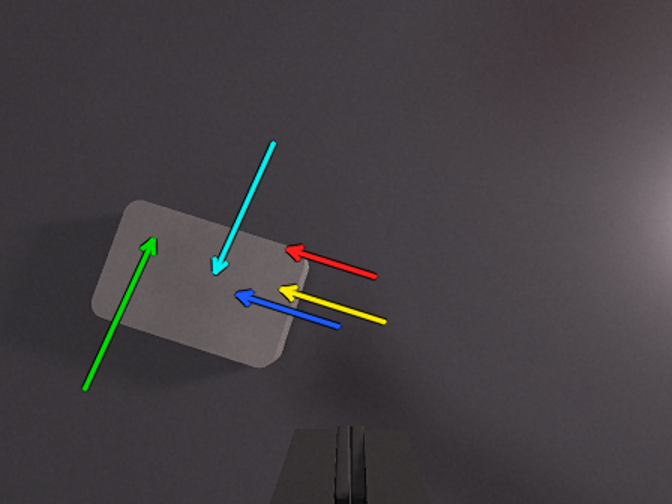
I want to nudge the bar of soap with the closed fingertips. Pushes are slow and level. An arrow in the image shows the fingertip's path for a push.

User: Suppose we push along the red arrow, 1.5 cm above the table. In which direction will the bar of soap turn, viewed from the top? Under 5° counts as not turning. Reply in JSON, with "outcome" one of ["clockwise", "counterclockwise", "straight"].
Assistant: {"outcome": "counterclockwise"}
